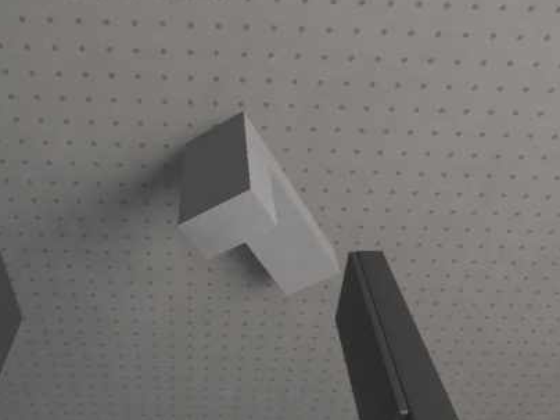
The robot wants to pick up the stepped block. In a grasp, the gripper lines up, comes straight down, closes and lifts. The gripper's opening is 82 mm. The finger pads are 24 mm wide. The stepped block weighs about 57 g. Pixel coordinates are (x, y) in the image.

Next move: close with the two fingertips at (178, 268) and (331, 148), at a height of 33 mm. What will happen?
It's held firmly, and lifts cleanly.
